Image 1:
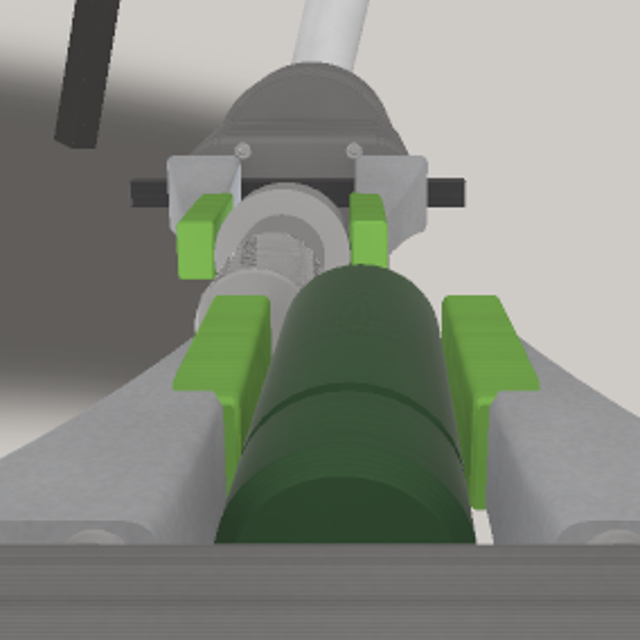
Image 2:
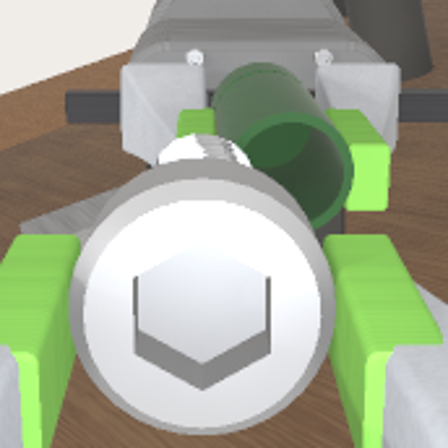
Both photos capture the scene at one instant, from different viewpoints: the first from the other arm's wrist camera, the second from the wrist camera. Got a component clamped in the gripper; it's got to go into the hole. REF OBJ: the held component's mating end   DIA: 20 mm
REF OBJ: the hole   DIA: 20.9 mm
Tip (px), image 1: (254, 328)
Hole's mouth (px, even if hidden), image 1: (360, 339)
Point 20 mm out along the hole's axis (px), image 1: (364, 292)
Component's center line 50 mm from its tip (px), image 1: (281, 259)
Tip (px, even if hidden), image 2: (201, 183)
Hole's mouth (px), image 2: (289, 174)
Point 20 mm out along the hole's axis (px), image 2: (307, 212)
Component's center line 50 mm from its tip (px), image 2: (202, 267)
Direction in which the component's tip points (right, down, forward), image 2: [0.00, -0.14, 0.99]
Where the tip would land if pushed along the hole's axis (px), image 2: (201, 181)
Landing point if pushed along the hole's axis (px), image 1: (253, 331)
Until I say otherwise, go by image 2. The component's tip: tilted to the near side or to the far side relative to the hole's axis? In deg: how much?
Far side, 6.5 degrees
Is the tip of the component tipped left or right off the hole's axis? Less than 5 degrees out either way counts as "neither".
neither
